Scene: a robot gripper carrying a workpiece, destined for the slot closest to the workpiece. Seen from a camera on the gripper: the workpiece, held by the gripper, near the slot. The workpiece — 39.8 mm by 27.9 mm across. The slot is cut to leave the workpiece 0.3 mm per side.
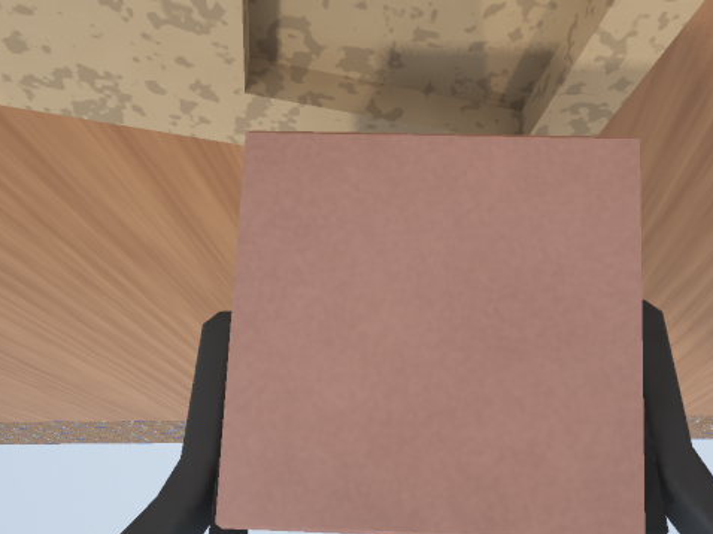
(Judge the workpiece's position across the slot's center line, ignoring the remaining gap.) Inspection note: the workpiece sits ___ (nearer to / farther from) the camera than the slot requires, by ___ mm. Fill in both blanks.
Farther from, 8.4 mm
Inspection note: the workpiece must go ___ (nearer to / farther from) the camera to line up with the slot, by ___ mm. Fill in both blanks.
Nearer to, 8.4 mm
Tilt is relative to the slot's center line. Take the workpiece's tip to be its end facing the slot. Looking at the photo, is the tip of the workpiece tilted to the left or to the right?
To the right.
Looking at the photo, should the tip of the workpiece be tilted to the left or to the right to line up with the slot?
To the left.
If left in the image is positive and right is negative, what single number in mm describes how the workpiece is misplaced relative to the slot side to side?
-2.7 mm
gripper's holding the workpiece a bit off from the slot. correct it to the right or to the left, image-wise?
to the left
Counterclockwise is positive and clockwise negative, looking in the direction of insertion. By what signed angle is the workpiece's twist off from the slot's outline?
+16°
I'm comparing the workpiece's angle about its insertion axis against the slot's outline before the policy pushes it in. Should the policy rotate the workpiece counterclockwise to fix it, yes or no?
No.
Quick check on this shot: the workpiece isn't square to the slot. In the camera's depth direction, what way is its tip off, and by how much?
Toward the camera, 12°
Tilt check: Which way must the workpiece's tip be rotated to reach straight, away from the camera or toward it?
The tip must be rotated 12° away from the camera.
